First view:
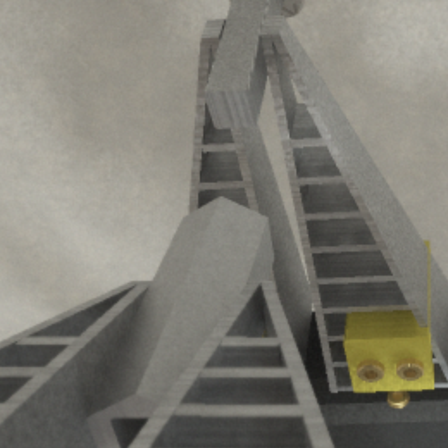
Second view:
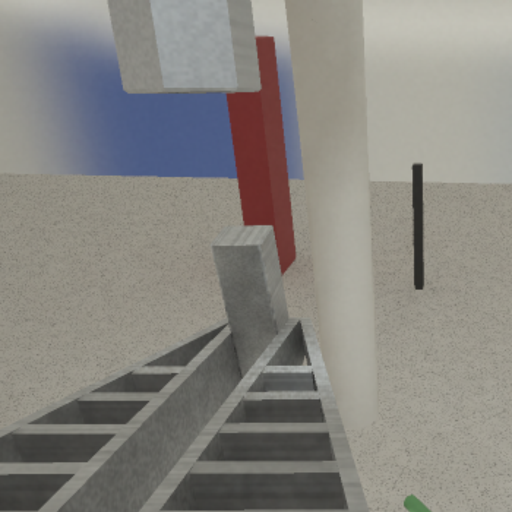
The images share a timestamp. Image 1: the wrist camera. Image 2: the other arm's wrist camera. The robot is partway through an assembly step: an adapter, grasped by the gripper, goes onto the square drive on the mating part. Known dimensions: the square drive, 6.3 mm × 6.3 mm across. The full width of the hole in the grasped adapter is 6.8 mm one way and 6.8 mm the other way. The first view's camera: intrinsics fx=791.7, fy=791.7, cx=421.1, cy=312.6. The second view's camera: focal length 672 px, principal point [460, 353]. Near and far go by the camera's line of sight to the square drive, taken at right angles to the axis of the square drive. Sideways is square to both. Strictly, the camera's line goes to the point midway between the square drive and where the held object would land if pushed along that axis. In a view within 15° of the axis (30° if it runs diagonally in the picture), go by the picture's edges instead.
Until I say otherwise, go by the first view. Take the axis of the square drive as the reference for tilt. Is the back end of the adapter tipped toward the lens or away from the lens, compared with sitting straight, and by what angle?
Toward the lens, 11°
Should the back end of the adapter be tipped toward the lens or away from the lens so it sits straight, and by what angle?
Away from the lens, 11°
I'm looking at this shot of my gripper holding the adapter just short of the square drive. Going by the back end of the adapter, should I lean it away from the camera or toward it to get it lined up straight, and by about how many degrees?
Away from the camera, 11°
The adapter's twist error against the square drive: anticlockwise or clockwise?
The twist error is clockwise.
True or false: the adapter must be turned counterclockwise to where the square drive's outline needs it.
True
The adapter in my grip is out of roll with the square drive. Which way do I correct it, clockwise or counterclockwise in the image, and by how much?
Counterclockwise, by 3°.
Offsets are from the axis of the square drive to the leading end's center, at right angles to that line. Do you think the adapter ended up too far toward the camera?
No
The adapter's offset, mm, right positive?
3.7 mm
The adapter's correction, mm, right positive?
-3.7 mm
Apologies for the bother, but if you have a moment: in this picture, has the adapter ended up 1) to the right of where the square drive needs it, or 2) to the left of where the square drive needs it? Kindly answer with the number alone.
1
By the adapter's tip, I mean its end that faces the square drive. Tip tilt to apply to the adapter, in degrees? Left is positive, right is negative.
+5°
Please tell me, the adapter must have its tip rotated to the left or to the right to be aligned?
To the left.
